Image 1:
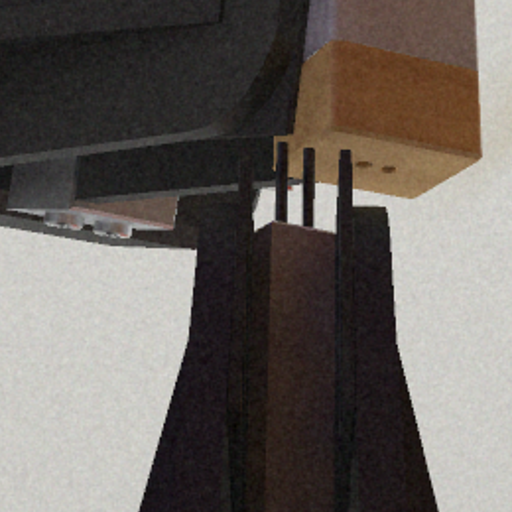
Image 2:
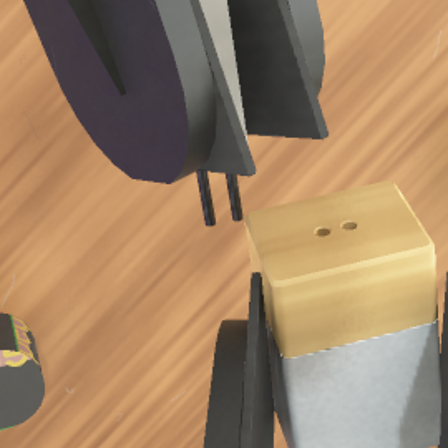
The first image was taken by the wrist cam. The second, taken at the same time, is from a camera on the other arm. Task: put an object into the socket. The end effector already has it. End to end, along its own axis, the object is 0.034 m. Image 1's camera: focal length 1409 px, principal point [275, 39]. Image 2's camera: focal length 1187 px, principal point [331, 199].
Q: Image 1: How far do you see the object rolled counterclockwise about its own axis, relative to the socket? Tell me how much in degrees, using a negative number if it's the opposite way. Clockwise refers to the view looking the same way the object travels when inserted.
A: -4
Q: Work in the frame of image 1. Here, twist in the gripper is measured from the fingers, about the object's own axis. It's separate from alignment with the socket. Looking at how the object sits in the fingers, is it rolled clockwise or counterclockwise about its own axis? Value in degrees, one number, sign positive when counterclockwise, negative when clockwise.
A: -29
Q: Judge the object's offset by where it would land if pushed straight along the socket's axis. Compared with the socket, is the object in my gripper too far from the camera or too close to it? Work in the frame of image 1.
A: It's too close to the camera.
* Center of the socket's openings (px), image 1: [376, 167]
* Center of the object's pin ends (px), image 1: [295, 146]
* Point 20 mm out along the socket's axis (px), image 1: [377, 394]
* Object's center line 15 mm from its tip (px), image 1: [292, 323]
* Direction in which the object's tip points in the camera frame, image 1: [0.02, -0.90, 0.44]
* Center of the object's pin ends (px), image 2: [224, 221]
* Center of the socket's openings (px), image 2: [336, 228]
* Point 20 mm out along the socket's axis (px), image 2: [315, 27]
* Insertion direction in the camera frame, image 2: [0.09, 0.84, 0.54]
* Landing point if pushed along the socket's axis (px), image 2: [225, 230]
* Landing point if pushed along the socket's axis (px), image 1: [296, 134]
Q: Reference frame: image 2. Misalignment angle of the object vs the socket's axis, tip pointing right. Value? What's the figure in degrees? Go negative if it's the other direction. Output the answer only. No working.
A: 0
